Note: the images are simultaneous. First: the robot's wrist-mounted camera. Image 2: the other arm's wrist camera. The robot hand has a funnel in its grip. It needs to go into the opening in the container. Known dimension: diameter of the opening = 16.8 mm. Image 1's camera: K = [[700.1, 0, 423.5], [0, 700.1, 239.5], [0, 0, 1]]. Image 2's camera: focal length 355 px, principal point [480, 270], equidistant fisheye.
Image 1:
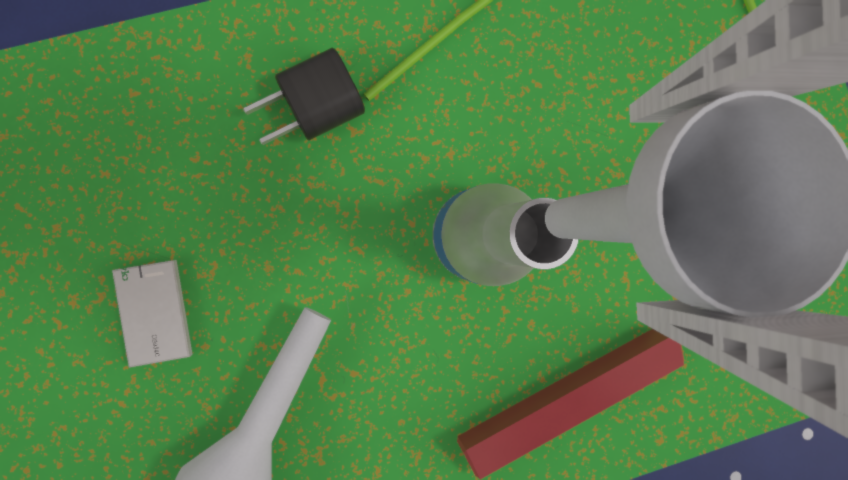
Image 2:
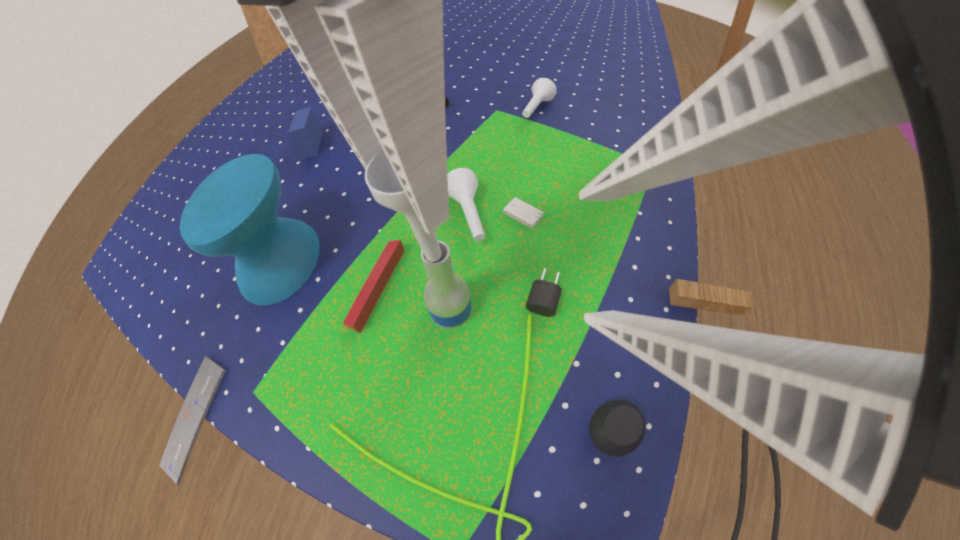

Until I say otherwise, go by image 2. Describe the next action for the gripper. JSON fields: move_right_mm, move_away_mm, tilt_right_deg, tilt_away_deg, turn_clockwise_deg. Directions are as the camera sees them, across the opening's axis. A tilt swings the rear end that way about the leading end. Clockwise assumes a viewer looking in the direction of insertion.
{"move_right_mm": 1.6, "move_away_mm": 5.2, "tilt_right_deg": 3, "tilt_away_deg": 2, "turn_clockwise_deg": 0}
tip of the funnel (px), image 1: [563, 218]
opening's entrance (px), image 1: [544, 233]
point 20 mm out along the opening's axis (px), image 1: [568, 232]
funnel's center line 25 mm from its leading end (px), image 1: [604, 215]
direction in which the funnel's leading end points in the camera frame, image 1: [-0.19, 0.00, 0.98]
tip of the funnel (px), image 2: [433, 254]
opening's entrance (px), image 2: [435, 252]
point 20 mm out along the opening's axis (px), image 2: [430, 234]
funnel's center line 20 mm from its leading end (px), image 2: [426, 237]
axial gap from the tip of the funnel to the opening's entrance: 5.3 mm
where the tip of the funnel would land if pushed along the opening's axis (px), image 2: [434, 259]
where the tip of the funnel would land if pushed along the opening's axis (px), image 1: [557, 219]
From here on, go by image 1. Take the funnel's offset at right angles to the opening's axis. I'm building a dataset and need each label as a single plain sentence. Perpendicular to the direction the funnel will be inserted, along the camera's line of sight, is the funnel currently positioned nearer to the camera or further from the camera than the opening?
It is positioned further from the camera.
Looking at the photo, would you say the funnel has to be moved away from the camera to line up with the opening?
No
